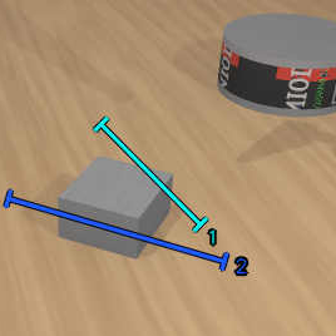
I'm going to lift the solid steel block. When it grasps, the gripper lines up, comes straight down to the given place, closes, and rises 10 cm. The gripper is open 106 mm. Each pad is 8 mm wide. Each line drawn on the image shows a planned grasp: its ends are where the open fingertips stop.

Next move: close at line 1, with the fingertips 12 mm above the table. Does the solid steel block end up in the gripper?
No
